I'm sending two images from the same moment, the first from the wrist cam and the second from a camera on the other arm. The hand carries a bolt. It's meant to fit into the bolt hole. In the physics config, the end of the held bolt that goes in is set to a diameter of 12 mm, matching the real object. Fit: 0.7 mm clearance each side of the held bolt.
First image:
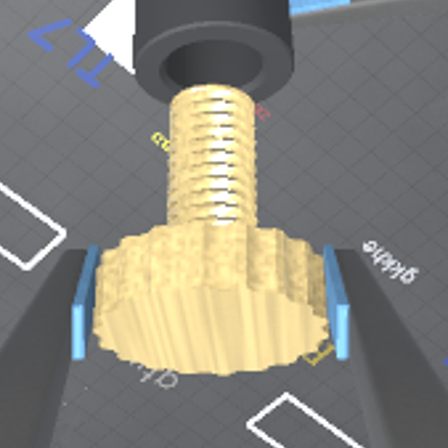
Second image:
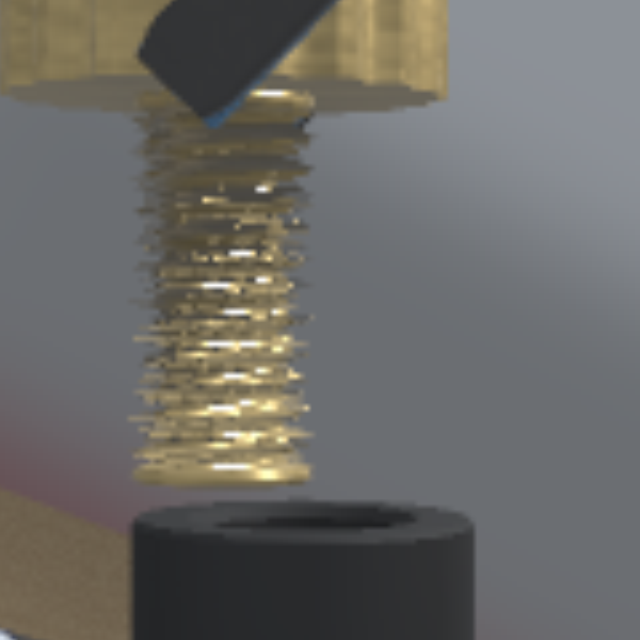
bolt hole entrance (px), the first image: (214, 70)
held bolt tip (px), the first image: (212, 105)
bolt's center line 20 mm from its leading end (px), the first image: (211, 237)
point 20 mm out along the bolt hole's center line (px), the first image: (219, 203)
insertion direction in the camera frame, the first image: [-0.04, -0.80, 0.59]
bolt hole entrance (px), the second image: (303, 517)
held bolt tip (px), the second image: (221, 482)
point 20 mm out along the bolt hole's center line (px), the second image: (304, 204)
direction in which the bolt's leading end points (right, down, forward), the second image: [-0.01, 1.00, 0.00]
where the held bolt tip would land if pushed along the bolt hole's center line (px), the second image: (221, 515)
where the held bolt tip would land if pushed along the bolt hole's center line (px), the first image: (211, 92)
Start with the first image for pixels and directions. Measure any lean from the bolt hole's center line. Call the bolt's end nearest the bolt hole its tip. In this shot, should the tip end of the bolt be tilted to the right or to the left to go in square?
It should be tilted to the left.
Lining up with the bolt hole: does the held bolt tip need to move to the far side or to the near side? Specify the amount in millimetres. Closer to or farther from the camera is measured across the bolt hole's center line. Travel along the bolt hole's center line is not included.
5.3 mm to the near side
